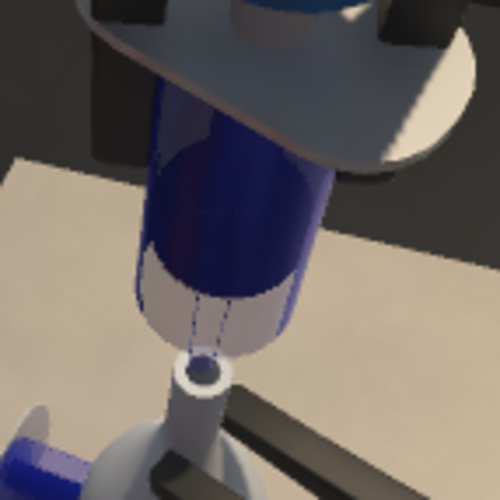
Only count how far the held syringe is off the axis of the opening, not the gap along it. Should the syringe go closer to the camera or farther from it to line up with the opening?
Farther
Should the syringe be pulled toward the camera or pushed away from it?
pushed
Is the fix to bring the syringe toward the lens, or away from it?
Away from the lens, 4.1 mm.
